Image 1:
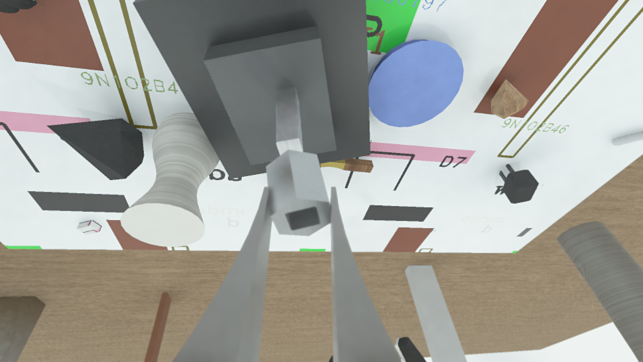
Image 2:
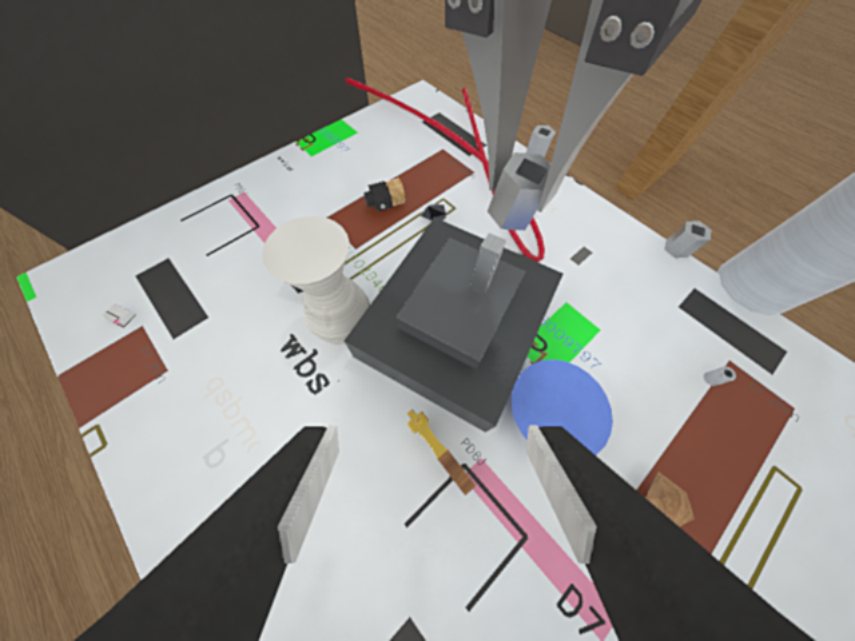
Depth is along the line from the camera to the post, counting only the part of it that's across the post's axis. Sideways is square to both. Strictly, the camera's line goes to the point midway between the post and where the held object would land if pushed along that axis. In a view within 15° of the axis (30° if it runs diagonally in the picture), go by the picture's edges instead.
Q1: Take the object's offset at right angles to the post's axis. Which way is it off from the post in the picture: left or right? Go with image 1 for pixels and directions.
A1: Right
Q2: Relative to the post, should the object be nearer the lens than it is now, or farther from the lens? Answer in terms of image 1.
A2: Farther
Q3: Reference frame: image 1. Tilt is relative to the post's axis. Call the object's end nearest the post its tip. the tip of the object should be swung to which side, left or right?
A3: right
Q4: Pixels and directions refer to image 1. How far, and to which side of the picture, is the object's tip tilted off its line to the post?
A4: 5.2° to the left
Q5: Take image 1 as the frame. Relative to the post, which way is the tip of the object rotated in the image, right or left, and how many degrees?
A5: Left, 5.2 degrees
